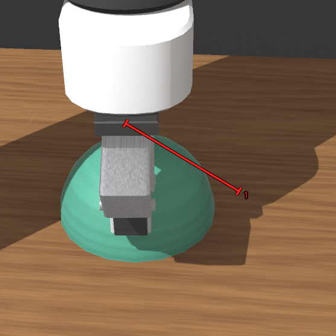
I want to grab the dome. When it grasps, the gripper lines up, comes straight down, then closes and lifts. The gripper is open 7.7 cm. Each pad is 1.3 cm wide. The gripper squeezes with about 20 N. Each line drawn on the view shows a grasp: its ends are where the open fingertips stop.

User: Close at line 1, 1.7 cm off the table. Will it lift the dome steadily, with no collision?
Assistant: No.
